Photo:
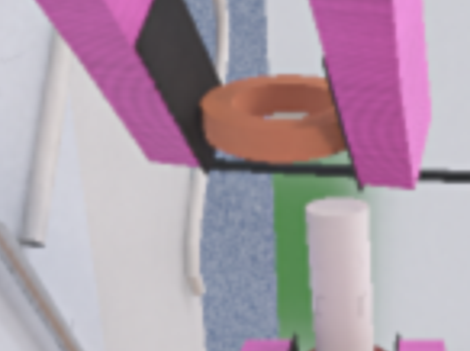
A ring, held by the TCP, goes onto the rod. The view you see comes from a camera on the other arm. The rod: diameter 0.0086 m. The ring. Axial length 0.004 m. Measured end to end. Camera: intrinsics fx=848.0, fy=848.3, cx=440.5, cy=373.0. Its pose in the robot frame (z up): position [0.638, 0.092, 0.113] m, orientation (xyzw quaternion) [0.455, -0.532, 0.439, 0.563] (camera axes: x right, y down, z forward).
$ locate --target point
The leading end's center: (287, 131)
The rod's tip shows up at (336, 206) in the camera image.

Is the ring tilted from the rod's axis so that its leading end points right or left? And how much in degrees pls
Left, 0.1°
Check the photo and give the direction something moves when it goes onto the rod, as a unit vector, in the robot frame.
[-0.96, -0.28, 0.05]
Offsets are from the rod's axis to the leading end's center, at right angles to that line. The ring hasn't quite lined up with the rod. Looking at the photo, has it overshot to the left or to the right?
It has overshot to the left.
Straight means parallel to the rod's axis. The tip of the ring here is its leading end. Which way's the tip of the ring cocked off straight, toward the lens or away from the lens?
Away
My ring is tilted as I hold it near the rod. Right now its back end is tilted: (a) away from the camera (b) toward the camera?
b
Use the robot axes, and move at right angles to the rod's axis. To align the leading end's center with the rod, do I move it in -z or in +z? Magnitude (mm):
+z, 5.0 mm
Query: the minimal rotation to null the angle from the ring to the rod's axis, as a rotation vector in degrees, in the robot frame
[-1, 1, -9]
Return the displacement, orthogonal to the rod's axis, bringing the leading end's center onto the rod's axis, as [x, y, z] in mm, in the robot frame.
[1.8, -5.5, 5.0]
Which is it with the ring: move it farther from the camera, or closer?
Move it farther from the camera, 5.0 mm.
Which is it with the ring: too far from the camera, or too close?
Too close to the camera, 5.0 mm.
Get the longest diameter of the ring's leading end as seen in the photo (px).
160 px
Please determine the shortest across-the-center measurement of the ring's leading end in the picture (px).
58 px
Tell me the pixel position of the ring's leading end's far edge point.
(287, 104)
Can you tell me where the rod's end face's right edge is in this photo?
(367, 205)
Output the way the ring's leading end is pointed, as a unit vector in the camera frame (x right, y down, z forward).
[-0.03, 0.80, 0.60]
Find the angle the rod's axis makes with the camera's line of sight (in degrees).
73.6°
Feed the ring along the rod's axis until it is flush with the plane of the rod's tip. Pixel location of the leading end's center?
(294, 219)
